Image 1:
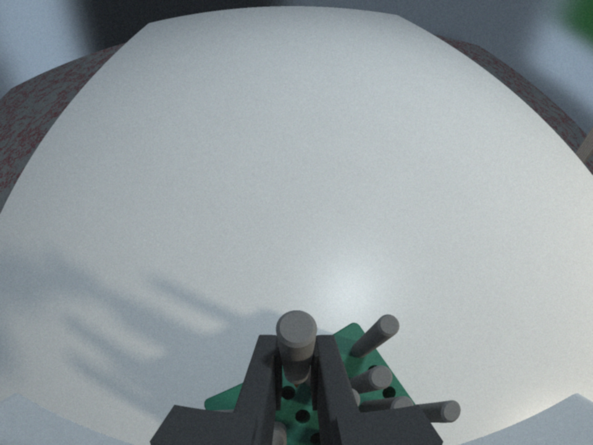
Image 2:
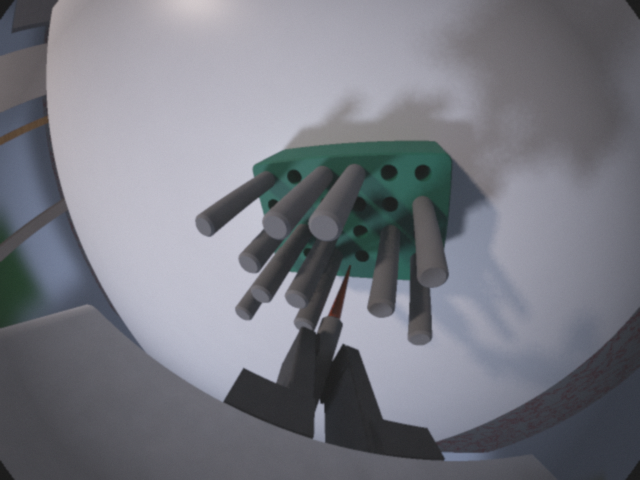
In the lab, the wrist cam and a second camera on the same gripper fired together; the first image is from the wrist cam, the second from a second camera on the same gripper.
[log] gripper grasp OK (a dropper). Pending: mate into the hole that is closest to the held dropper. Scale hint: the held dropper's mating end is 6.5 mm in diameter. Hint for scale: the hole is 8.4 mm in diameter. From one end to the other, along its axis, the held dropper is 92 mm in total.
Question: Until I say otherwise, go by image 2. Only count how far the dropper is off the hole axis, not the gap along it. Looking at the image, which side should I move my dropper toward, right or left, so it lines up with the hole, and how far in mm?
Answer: Right, 5.0 mm
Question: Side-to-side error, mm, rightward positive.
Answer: -5.0 mm
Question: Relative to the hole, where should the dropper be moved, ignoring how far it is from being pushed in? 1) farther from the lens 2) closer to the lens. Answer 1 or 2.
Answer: 2
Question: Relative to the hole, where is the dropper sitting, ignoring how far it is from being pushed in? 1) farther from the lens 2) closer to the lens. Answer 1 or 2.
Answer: 1
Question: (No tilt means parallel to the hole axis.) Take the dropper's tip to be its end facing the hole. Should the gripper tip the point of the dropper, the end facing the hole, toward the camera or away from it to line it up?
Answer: Away from it
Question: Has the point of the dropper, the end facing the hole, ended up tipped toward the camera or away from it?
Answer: Toward the camera
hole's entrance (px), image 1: (288, 392)
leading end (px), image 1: (296, 386)
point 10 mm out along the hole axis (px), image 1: (288, 392)
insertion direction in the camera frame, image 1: [-0.04, 0.60, 0.80]
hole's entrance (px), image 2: (362, 256)
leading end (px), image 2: (350, 265)
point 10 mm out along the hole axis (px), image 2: (359, 266)
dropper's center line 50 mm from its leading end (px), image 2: (324, 345)
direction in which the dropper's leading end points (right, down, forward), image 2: [0.29, -0.61, 0.74]
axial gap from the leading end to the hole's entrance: 8.8 mm
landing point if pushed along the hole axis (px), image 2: (353, 256)
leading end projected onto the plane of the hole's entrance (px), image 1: (295, 387)
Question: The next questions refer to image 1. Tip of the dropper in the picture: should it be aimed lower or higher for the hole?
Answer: higher
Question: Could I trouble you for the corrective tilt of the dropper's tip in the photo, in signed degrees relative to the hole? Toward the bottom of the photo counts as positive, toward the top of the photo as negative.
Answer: -5.6°
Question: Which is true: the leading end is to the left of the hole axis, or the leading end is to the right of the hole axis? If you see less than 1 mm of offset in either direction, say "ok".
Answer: right
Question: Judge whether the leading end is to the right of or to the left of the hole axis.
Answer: right
